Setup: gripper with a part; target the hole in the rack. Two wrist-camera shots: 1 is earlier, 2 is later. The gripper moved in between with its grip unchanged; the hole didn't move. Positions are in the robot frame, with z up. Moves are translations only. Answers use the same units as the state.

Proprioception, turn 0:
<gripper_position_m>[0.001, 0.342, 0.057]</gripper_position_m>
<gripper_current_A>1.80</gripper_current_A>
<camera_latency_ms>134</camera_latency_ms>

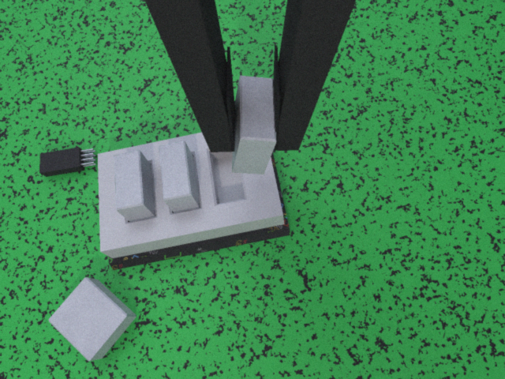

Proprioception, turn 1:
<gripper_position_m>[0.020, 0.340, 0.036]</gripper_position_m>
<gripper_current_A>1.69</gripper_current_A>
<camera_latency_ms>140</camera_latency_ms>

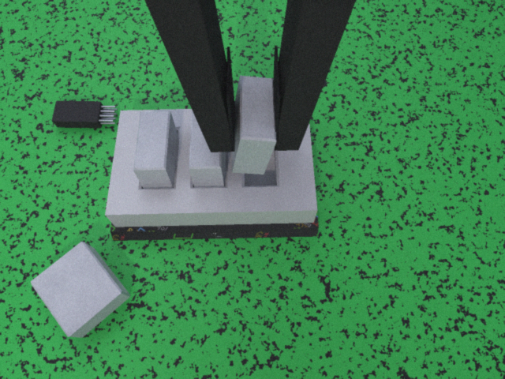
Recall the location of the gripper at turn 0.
[0.001, 0.342, 0.057]
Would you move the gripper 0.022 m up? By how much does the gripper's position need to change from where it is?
[0.000, 0.000, 0.022]
